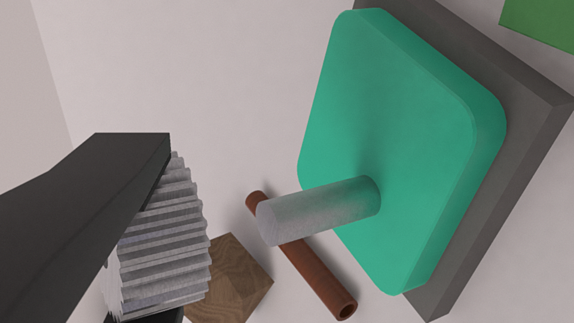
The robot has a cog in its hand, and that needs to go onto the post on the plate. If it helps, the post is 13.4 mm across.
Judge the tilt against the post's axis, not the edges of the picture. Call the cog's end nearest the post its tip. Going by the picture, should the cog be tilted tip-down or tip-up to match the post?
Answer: tip-up
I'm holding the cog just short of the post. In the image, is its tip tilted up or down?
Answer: Down
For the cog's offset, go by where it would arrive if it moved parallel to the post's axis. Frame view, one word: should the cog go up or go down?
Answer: down
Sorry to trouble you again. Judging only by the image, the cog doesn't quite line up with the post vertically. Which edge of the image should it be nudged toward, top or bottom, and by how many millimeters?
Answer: Bottom, 6.1 mm
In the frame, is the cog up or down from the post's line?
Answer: It's up from the line in the frame.
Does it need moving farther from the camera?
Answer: No.
